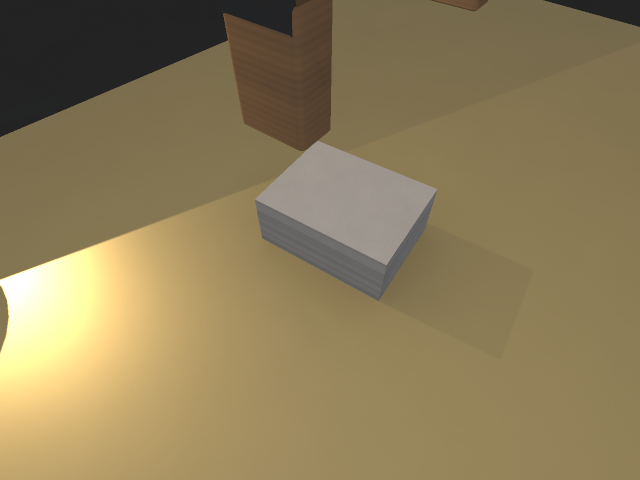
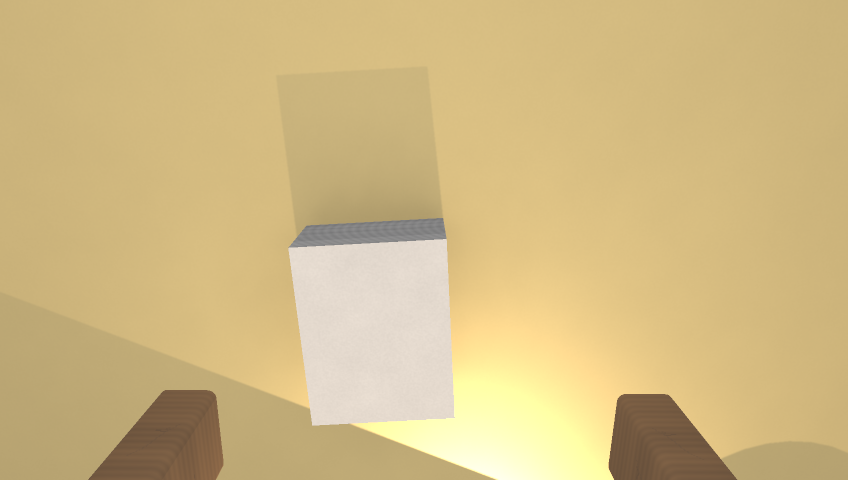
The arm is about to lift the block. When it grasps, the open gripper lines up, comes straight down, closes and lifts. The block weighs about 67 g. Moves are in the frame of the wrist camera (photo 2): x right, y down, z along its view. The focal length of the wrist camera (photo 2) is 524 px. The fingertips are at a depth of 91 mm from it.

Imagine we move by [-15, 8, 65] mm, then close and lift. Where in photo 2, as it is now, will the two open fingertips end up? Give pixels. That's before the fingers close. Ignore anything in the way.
[255, 378] and [484, 380]

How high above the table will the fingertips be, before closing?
36 mm

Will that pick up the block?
No.
